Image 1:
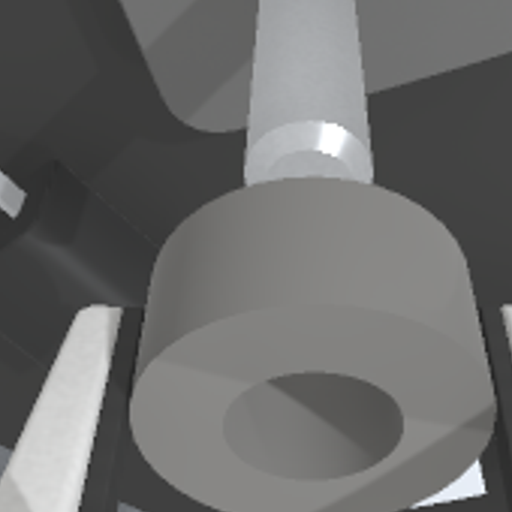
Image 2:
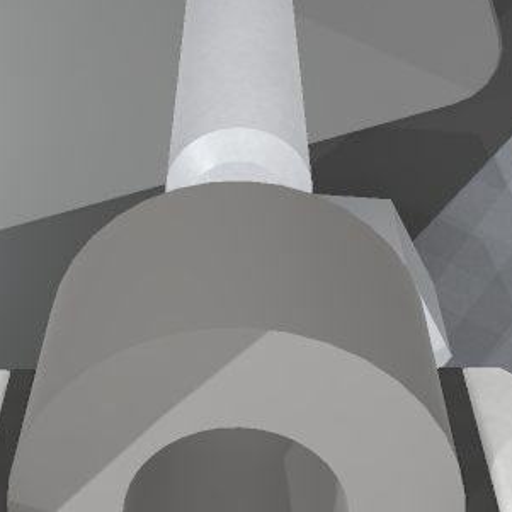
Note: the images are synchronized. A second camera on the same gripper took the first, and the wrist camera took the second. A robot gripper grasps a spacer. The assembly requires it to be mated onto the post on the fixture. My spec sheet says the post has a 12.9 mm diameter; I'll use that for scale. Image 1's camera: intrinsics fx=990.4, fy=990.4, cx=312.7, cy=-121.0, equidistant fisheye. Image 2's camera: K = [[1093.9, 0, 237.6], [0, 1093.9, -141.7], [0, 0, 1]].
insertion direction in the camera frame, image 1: [-0.01, -0.32, 0.95]
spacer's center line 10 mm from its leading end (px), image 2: (236,456)
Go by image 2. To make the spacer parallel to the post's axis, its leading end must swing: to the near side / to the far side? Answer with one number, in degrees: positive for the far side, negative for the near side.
-1
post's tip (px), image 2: (238,206)
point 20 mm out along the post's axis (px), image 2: (238,382)
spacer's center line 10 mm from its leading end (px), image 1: (312,385)
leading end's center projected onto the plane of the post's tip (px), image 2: (238,205)
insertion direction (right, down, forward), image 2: [0.00, -0.30, 0.95]
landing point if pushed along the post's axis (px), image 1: (309,186)
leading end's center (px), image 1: (310,299)
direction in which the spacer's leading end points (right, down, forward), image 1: [-0.02, -0.33, 0.94]
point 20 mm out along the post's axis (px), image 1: (310,328)
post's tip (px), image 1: (308,186)
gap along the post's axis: 16.3 mm
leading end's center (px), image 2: (237,342)
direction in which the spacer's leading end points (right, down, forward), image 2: [0.01, -0.29, 0.96]
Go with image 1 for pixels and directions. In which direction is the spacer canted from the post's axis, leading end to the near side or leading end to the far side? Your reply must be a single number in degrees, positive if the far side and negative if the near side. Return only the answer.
-1
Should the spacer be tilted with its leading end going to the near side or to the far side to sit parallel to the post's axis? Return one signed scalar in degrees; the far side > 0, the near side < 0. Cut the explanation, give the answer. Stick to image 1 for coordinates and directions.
1
